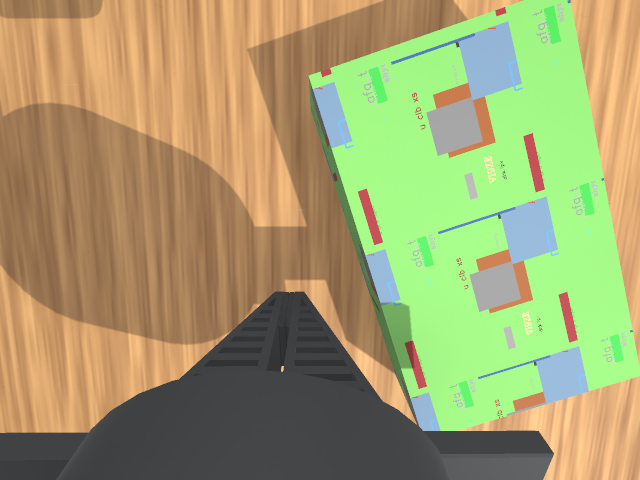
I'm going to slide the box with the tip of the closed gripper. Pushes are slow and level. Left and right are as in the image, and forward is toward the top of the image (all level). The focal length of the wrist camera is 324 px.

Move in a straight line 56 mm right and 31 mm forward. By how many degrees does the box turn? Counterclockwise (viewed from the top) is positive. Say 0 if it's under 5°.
0

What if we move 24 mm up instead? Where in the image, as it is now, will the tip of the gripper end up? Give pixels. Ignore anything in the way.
(284, 337)

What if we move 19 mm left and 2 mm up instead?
(242, 312)
